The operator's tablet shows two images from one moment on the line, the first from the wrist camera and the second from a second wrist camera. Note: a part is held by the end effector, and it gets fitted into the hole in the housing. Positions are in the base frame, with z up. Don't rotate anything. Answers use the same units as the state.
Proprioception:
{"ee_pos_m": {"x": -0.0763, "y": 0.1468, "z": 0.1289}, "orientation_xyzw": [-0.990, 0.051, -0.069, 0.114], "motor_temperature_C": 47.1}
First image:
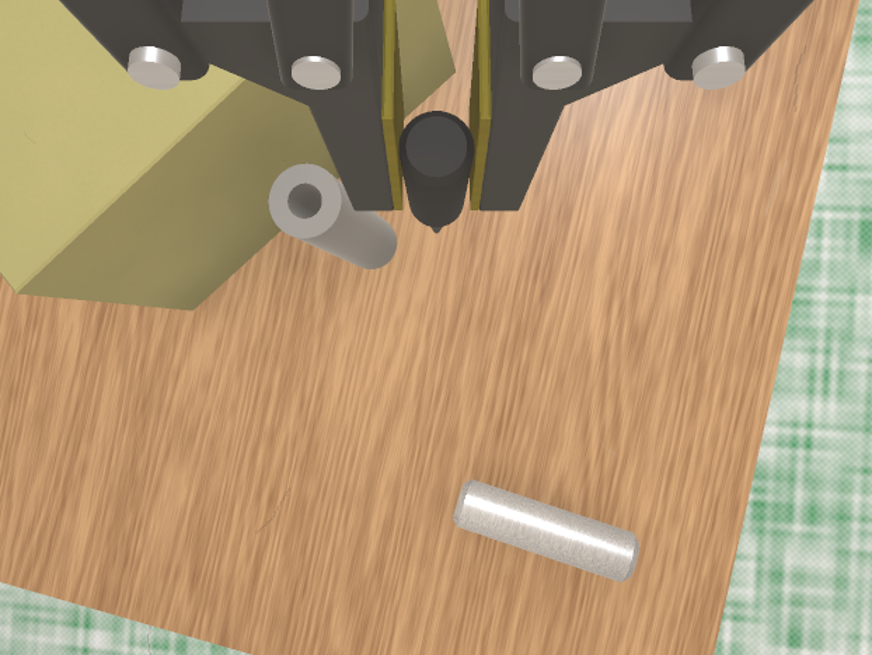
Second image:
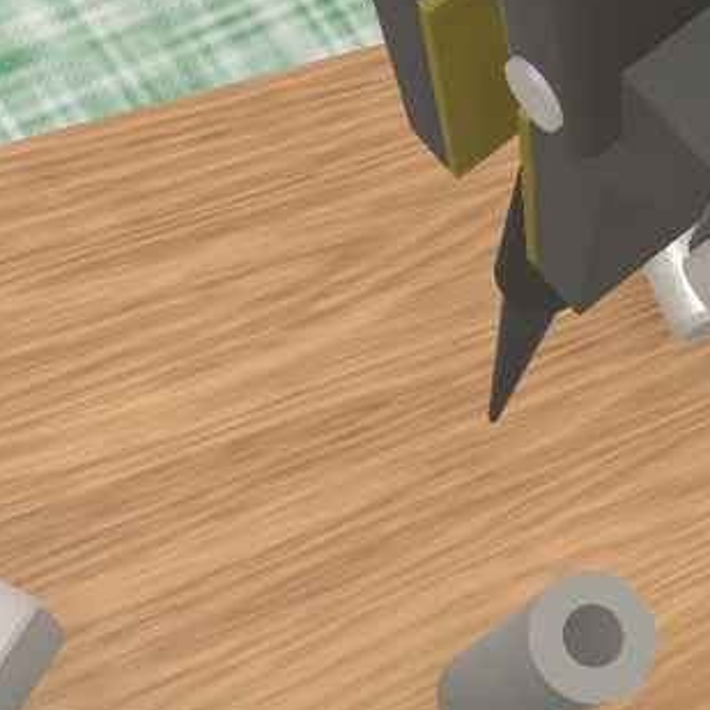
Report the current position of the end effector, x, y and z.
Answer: {"x": -0.0763, "y": 0.1468, "z": 0.1289}
